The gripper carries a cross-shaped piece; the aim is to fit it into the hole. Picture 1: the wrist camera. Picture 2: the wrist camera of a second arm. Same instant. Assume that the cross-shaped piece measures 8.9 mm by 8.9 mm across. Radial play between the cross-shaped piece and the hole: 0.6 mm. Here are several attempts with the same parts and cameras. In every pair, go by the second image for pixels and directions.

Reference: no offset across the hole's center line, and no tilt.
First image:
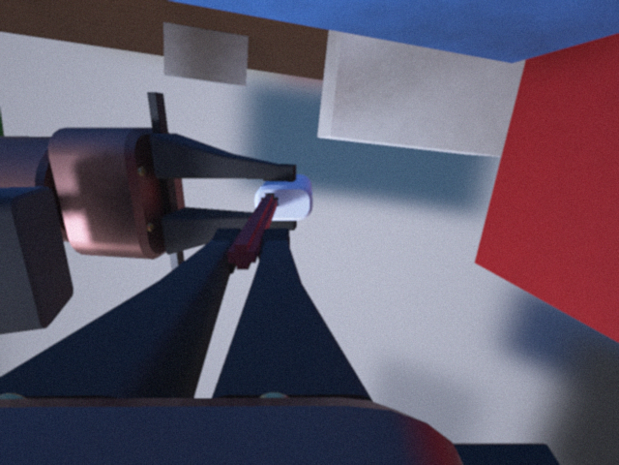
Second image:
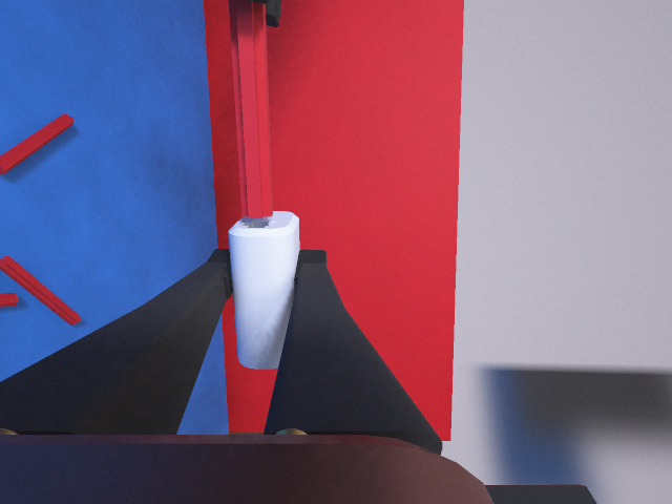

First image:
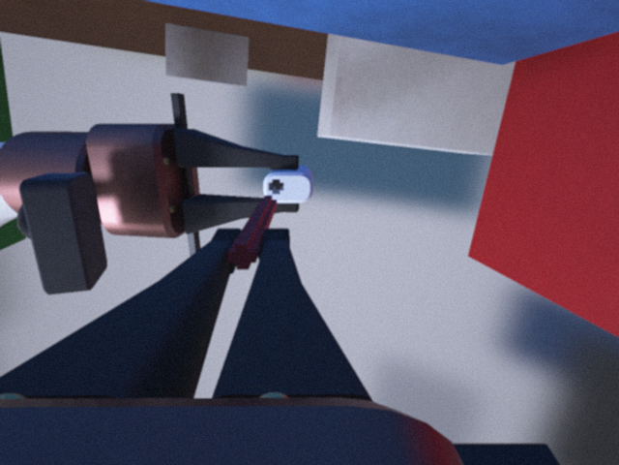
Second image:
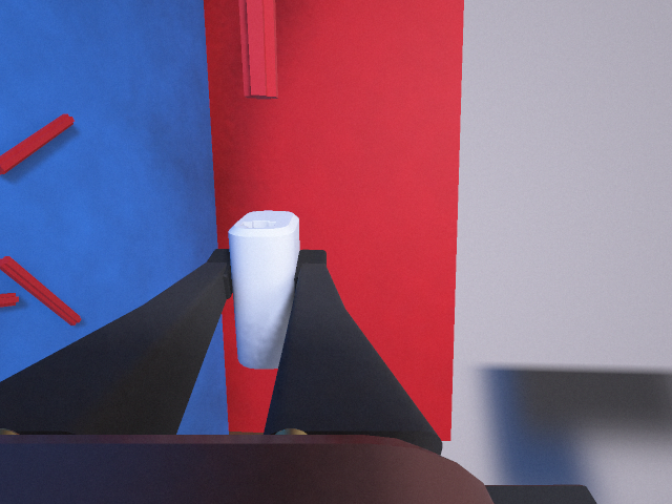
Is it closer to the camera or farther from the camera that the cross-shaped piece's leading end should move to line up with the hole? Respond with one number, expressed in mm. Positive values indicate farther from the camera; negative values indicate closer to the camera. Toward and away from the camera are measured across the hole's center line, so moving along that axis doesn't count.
1.3
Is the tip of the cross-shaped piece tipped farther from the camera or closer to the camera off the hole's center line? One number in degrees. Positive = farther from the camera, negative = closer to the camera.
0
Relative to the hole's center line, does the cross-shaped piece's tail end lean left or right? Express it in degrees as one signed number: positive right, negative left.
0
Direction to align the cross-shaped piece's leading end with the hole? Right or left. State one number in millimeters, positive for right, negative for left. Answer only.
-2.6
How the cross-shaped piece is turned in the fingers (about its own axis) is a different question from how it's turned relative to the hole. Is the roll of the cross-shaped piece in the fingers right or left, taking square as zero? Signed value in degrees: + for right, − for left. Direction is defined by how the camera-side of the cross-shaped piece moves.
0
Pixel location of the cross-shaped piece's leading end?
[261, 97]
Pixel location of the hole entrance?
[258, 223]
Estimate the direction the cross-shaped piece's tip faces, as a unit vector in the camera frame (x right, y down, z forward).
[-0.02, 0.96, 0.29]
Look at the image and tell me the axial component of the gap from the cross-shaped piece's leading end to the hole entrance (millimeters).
36.8 mm

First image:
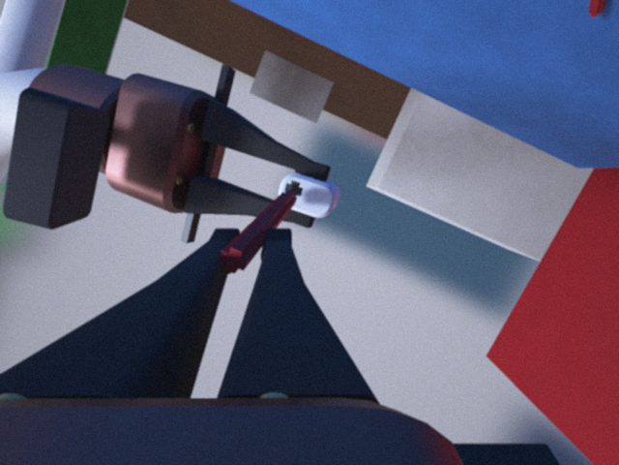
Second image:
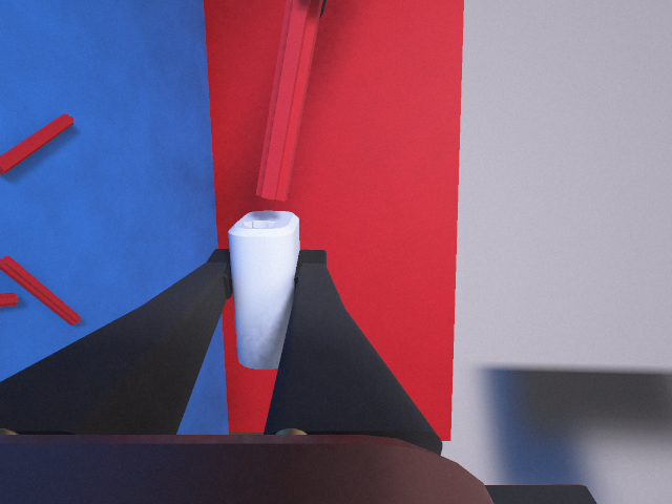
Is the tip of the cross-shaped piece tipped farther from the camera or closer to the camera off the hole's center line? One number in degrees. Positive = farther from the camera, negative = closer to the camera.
0
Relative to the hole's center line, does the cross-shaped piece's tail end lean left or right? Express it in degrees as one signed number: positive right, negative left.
12
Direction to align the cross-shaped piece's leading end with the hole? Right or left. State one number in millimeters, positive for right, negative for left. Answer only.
-4.4
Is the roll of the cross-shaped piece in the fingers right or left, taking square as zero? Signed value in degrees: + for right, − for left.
-21
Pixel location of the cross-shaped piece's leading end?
[271, 197]
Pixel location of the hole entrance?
[258, 223]
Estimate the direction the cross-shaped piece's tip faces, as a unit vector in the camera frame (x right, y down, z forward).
[-0.21, 0.95, 0.24]
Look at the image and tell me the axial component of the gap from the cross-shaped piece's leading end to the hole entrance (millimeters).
8.4 mm

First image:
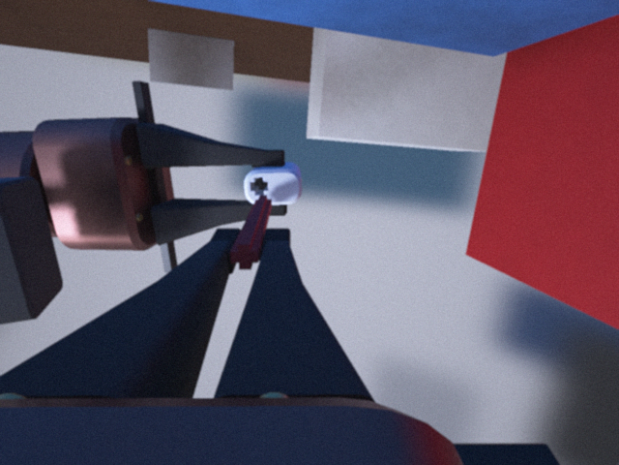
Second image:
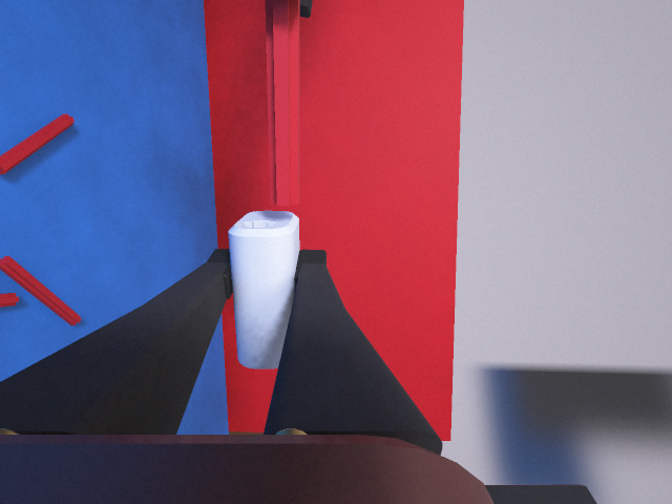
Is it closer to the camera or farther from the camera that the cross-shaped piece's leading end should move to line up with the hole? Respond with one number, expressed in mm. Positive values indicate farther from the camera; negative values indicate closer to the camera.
-1.3
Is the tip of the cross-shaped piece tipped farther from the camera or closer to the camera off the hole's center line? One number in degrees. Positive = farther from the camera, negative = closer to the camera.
-1
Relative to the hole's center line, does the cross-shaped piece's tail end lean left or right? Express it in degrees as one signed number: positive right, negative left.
1
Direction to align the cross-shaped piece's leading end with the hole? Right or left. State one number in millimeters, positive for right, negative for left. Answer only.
-8.7
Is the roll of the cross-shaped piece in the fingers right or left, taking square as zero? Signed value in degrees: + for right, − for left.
0
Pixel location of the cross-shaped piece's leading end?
[285, 203]
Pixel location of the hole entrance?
[258, 223]
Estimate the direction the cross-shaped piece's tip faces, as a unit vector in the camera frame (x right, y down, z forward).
[-0.03, 0.96, 0.28]
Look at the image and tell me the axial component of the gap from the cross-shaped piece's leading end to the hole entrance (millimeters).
6.2 mm

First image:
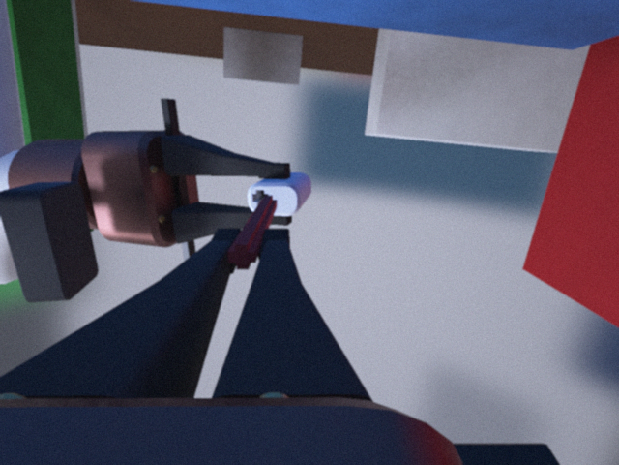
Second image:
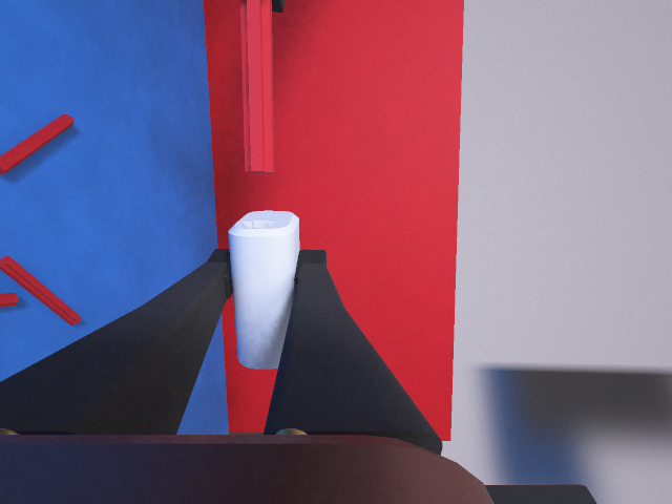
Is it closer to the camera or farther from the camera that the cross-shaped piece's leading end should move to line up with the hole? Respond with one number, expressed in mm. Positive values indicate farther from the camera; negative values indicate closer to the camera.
-9.8
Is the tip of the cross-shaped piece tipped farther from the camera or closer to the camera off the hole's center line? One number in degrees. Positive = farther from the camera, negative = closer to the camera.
-9
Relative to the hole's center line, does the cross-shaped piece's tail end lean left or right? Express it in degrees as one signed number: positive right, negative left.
1
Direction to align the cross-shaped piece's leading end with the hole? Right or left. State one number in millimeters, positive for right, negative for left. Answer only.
-1.3
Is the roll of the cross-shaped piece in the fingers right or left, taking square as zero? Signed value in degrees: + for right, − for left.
0
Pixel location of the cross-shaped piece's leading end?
[260, 172]
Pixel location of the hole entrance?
[258, 223]
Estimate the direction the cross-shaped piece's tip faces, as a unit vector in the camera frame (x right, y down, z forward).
[-0.01, 0.99, 0.14]
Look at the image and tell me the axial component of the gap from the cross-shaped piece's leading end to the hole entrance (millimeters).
15.1 mm

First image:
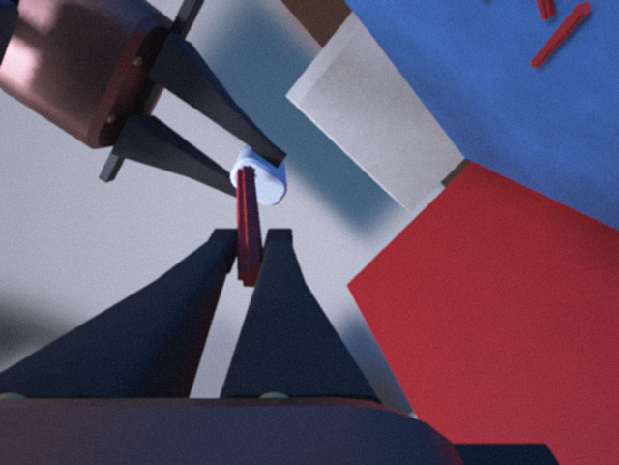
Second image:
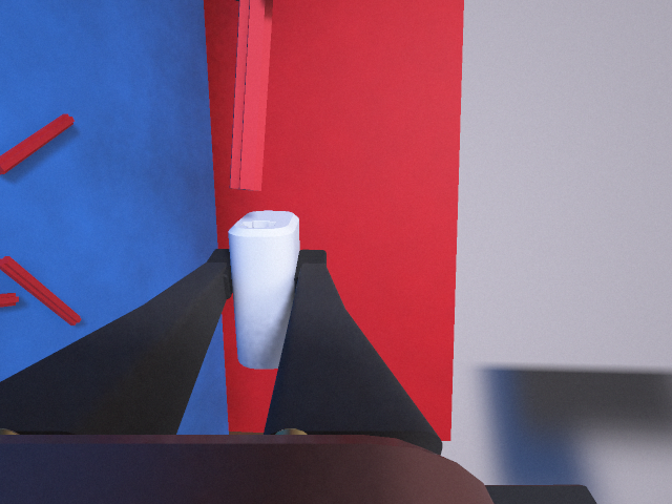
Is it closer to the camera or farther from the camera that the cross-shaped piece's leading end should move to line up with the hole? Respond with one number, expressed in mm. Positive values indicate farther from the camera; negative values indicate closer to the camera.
2.1
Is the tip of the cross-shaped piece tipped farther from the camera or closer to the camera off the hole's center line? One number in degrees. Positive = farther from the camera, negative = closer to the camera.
-9
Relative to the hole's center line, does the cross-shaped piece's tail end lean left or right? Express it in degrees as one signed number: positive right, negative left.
6
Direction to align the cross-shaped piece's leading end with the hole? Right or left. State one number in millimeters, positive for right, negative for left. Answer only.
3.3
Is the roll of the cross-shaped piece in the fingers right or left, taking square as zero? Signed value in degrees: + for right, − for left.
-19
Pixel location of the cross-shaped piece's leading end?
[245, 189]
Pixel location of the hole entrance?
[258, 223]
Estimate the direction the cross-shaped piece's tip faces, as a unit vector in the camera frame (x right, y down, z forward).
[-0.09, 0.99, 0.12]
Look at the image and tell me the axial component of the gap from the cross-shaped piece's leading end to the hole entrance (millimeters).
11.1 mm
